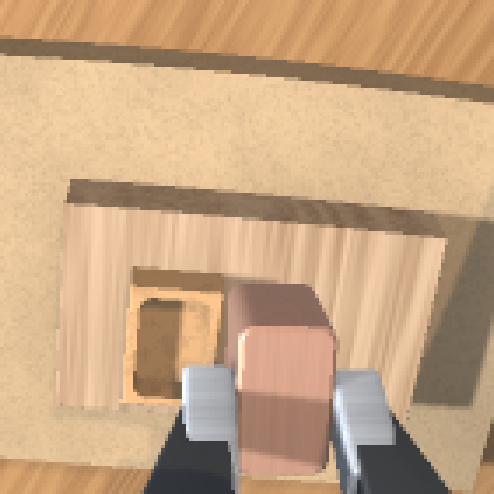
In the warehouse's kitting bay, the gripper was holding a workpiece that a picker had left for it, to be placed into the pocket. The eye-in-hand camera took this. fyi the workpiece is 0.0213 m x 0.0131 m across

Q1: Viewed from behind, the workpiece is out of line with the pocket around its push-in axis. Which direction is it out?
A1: Counterclockwise
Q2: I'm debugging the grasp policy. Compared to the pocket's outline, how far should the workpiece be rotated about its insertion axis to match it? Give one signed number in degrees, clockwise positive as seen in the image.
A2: 4°
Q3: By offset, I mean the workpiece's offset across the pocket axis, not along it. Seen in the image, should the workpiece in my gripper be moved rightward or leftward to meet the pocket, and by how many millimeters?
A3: Leftward, 16.7 mm
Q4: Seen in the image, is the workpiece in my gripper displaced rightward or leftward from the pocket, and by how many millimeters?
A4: Rightward, 16.7 mm
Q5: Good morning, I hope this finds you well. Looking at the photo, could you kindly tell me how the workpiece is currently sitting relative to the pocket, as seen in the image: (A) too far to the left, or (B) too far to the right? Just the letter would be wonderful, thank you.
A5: B
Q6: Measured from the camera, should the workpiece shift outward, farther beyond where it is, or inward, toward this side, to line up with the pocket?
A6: Outward
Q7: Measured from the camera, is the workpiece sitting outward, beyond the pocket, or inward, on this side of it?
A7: Inward
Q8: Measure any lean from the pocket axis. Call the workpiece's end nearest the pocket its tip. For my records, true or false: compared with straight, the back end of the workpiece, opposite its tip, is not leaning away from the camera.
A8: True
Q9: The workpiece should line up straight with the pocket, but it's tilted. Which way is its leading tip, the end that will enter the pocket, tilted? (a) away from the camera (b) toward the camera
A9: a
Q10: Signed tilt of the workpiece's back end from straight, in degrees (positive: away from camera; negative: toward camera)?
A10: -10°
